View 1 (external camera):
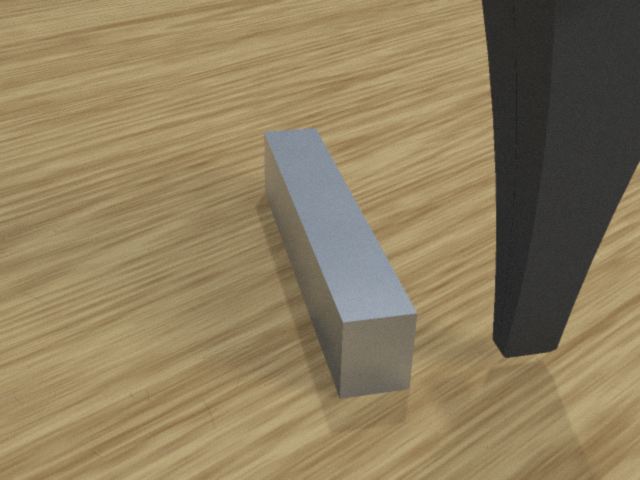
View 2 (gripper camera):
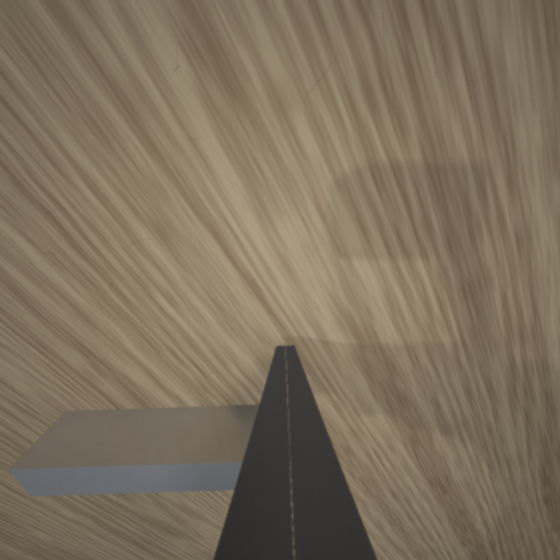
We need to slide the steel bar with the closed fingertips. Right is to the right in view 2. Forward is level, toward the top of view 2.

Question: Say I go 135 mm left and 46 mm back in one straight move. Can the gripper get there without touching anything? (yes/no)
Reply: no
